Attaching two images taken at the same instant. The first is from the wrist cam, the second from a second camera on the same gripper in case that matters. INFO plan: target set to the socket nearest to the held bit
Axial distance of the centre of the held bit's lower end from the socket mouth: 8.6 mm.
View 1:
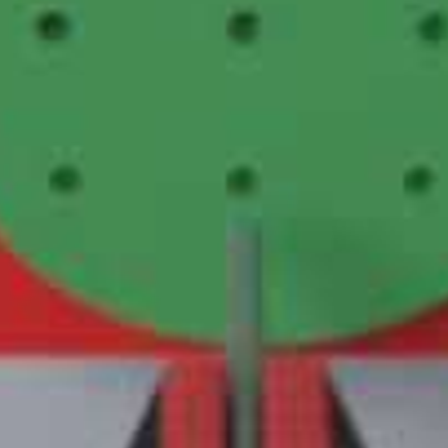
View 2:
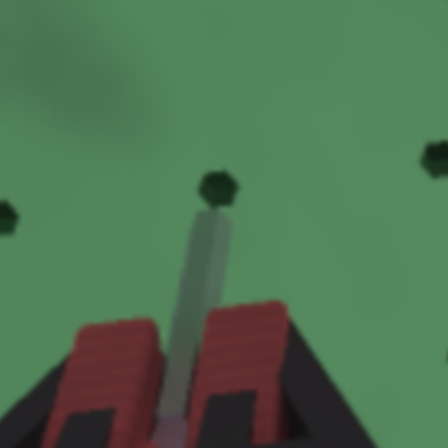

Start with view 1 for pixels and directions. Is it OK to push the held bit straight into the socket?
Yes. It's lined up and straight, so guide it straight in.
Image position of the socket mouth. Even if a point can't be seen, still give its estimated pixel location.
[243, 181]
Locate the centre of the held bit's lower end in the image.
[244, 228]
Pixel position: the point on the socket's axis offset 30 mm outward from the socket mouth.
[245, 361]
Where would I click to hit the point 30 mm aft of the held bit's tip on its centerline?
[245, 424]
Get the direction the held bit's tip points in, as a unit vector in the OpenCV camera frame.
[0.00, -0.69, 0.73]
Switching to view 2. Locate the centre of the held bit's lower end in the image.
[211, 225]
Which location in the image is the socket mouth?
[218, 189]
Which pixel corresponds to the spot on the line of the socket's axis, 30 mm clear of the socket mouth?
[192, 332]
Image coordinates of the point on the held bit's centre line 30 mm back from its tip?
[184, 381]
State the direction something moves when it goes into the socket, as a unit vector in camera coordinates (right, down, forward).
[0.00, -0.32, 0.95]
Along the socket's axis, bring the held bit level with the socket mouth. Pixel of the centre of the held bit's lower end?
[218, 189]
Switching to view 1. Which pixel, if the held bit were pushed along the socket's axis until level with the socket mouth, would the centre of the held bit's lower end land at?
[243, 181]
